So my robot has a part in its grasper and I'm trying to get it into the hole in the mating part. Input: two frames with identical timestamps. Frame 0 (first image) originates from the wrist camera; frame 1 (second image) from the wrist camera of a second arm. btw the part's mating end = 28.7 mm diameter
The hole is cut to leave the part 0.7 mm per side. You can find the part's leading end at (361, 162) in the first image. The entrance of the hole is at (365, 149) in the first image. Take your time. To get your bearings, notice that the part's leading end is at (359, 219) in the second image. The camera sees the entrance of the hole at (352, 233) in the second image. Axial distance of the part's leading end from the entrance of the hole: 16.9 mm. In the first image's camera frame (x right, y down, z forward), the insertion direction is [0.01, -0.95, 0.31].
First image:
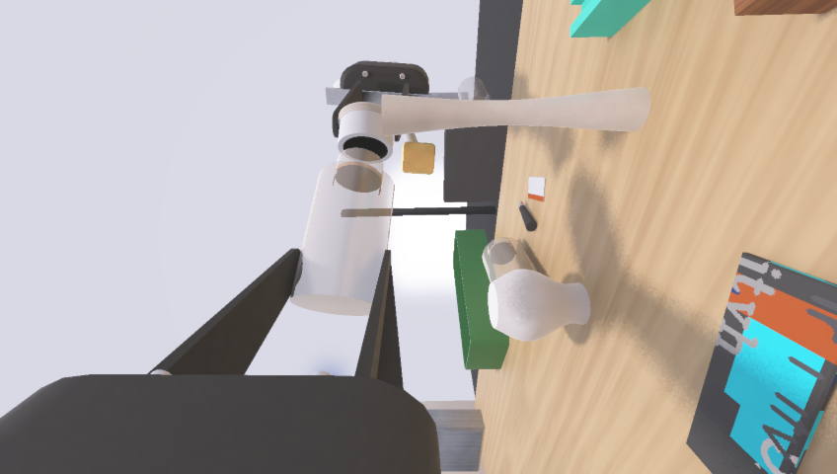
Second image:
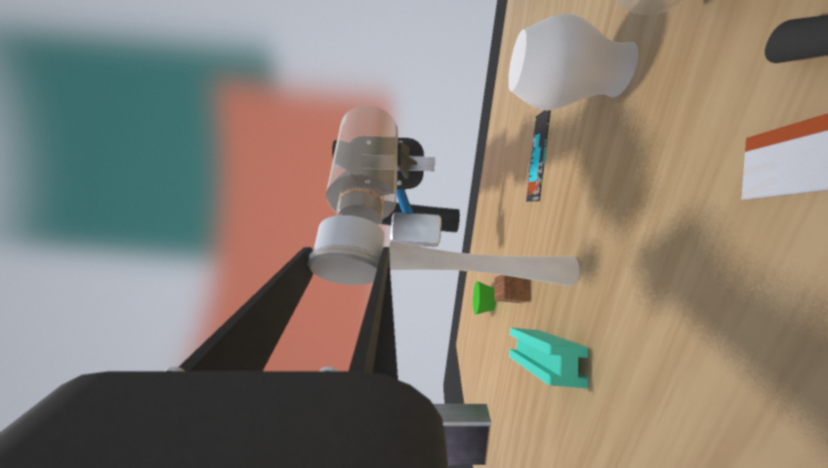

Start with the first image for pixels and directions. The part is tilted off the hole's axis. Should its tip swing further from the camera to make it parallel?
No

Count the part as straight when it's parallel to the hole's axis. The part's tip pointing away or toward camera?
away

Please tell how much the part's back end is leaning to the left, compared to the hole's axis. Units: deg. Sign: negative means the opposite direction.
+5

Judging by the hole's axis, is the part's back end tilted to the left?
Yes

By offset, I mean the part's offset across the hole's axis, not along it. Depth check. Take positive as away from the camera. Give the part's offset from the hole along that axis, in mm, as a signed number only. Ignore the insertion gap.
-12

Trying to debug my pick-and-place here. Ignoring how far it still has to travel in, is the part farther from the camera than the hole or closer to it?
Closer

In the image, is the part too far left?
Yes

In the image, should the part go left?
No
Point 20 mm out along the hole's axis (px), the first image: (363, 176)
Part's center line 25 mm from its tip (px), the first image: (355, 196)
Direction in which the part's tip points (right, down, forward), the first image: [0.07, -0.91, 0.42]
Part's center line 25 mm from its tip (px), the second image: (362, 191)
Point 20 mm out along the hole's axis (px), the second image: (357, 204)
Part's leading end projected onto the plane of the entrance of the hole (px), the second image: (355, 243)
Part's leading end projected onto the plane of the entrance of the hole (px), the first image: (362, 139)

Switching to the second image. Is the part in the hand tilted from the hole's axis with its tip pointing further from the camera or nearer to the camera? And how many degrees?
Nearer, 7 deg

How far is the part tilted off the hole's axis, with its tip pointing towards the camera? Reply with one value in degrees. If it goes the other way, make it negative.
+7
